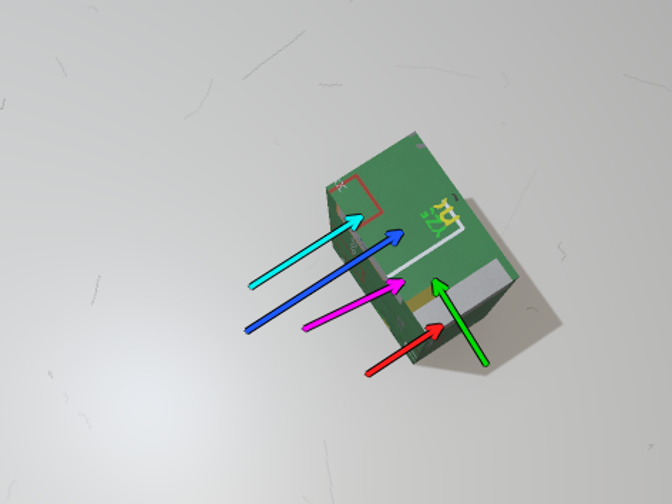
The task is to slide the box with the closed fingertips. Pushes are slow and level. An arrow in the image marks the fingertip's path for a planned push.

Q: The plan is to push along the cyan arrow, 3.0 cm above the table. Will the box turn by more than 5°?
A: Yes
